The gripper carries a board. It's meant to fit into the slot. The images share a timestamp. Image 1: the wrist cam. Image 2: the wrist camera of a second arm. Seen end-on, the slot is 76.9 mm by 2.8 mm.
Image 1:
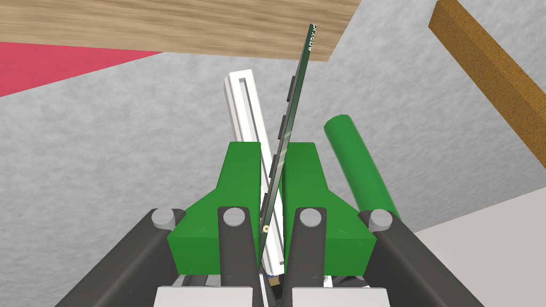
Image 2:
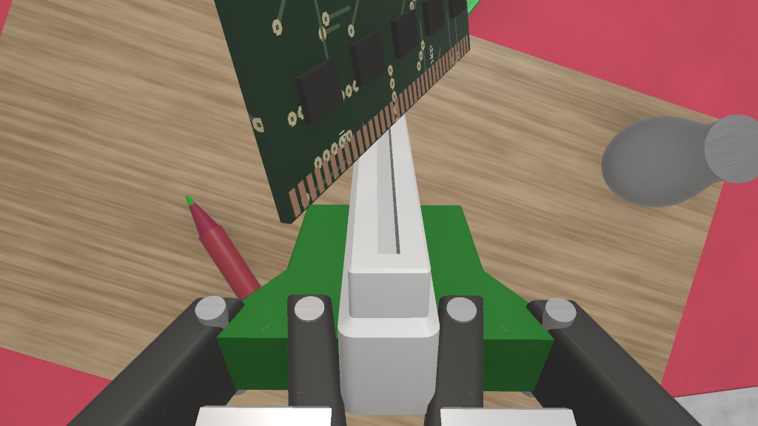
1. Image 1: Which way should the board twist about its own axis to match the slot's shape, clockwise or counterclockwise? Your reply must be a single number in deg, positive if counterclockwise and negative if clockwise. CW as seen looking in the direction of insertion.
25.7

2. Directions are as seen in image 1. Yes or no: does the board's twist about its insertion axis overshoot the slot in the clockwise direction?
Yes

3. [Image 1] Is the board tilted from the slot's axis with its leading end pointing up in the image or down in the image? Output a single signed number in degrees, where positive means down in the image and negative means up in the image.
-4.6

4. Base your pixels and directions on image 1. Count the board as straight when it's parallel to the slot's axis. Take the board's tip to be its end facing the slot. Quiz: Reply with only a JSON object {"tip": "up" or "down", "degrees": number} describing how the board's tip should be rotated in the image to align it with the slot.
{"tip": "down", "degrees": 4.6}

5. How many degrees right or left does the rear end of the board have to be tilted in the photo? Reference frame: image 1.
8.3° right.

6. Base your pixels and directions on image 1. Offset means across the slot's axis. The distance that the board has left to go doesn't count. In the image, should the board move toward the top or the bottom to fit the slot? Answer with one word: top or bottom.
top

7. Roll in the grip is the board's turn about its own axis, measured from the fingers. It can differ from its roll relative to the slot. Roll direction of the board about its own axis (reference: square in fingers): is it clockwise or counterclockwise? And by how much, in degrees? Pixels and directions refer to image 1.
clockwise, 12.7°

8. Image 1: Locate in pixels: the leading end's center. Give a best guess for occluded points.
(274, 171)

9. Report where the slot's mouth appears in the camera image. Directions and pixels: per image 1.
(262, 169)

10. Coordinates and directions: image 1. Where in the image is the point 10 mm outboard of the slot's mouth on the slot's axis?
(265, 167)

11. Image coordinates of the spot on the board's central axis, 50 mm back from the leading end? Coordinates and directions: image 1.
(277, 174)

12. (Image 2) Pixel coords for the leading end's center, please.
(404, 111)

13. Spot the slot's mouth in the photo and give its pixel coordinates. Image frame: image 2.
(384, 144)

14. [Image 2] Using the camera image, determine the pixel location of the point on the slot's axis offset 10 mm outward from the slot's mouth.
(384, 91)

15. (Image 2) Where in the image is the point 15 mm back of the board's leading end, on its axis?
(391, 23)

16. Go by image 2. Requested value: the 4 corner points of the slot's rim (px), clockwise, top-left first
(376, 92), (387, 92), (400, 251), (377, 251)

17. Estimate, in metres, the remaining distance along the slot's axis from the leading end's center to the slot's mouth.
0.007 m

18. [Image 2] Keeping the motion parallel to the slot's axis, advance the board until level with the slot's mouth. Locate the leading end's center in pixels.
(403, 148)

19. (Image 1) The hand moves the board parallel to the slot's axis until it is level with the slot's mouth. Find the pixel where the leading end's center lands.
(271, 172)

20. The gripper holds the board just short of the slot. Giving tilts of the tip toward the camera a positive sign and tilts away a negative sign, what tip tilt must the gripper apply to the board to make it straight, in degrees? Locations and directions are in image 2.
+3.0°

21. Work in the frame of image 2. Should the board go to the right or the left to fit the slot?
It should go to the left.
